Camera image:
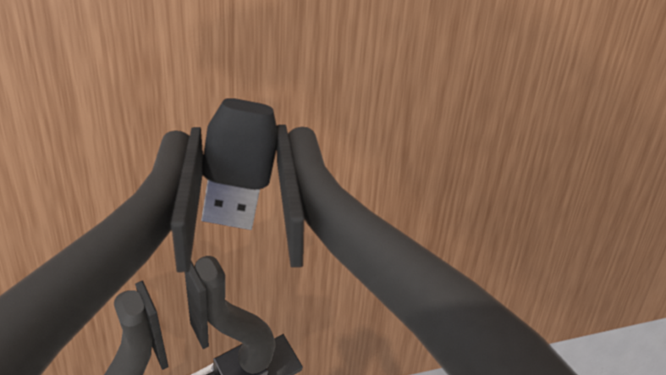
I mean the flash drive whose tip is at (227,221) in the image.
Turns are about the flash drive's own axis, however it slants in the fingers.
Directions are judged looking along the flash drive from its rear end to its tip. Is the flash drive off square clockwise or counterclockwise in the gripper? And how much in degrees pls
Clockwise, 5°
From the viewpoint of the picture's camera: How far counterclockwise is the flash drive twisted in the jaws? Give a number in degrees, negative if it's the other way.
-5
